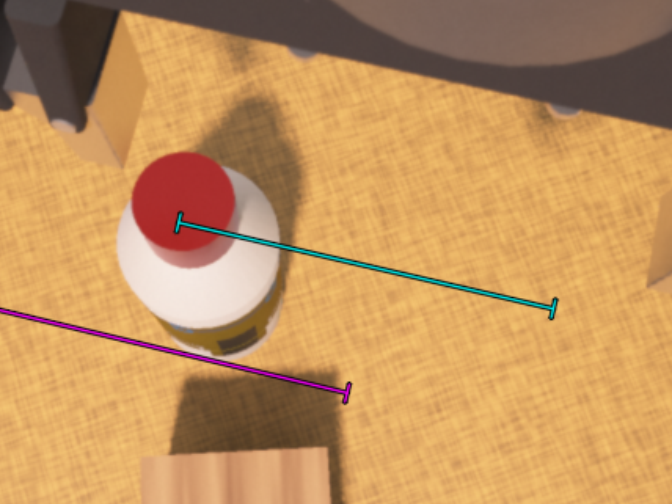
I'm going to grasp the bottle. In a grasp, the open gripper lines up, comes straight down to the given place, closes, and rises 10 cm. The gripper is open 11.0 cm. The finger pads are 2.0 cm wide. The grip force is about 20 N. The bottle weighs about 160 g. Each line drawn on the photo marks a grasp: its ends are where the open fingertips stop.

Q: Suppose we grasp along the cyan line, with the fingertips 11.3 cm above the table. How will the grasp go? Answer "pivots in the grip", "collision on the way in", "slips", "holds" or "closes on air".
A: collision on the way in
